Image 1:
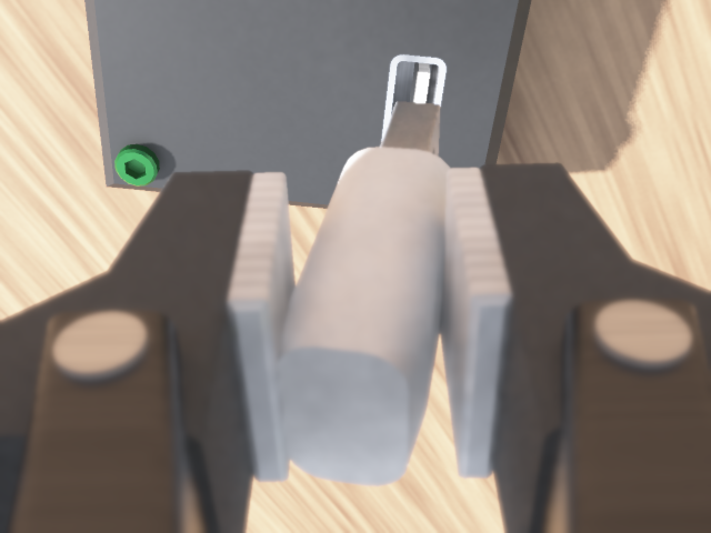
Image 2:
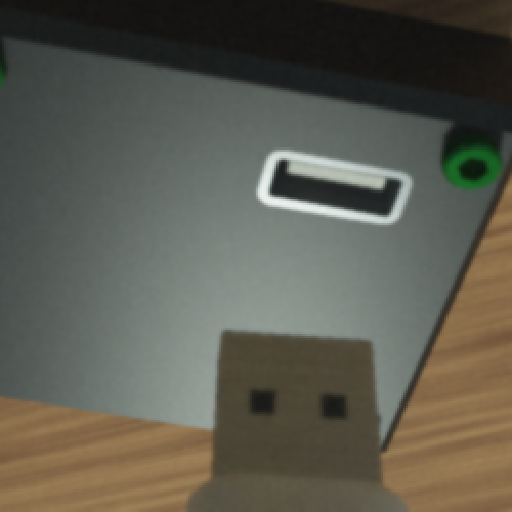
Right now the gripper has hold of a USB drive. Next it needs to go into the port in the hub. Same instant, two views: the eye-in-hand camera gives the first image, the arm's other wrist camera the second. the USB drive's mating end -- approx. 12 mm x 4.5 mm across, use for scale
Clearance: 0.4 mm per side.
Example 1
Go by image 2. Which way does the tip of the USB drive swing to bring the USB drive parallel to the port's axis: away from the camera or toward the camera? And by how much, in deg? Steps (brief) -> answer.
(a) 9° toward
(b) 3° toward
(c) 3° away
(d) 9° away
Tip at (294, 348)
10 mm back along its center line: (295, 479)
If it were straight, that would be at (295, 467)
The difference has a component of 12.6 px away from the camera
At about 8.66 px/mm, that's 12.6 / 8.66 = 1.5 mm
Its back end leans asin(1.5 / 10) = 9° that way, so its tip points toward the camera
Answer: d
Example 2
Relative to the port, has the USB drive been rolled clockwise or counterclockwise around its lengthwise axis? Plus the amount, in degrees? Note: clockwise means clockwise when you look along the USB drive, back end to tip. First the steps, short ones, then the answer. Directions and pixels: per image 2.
Across its tip, its midline runs from (219, 343) to (368, 353)
Matched to the port, that would run from (220, 338) to (366, 358)
So it's rolled about 6° counterclockwise
Answer: Counterclockwise, 6°
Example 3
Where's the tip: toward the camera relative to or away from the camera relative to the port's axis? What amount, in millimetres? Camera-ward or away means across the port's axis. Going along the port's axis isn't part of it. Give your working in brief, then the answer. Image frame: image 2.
Image 2: tip at (294, 348), port at (334, 187)
Image 1: tip at (417, 154), port at (412, 110)
Let g be the gap along the axis, d the offset away from image 2's camera, and s the offset to the right in image 2
s ≈ -4.1 mm
In image 2 it looks 12.3 mm out along the axis: 0.68 g + 0.73 d + 0.02 s = 12.3
In image 1 it looks 0.4 mm across the axis (right is positive): -0.99 d + 0.13 s = 0.4
Solving: g = 19.2 mm, d = -0.9 mm
Answer: Toward, 0.9 mm
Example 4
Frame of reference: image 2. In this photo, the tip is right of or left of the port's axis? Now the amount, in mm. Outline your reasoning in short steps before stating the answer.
Tip at (294, 348), port at (334, 187)
Gap along the axis ≈ 19.3 mm
Pushed straight in, it lands at (292, 181)
Its miss has a component of 41.8 px left
Scale that way ≈ 10.23 px/mm
Offset = 41.8 / 10.23 = 4.1 mm
Answer: Left, 4.1 mm
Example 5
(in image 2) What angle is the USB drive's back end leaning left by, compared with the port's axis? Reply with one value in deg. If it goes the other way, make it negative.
0
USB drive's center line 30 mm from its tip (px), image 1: (362, 349)
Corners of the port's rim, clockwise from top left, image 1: (397, 60), (440, 64), (426, 156), (386, 152)
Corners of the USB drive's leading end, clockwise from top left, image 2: (221, 327), (373, 338), (363, 368), (217, 358)
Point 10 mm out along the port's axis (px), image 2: (339, 266)
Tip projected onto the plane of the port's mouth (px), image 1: (415, 78)
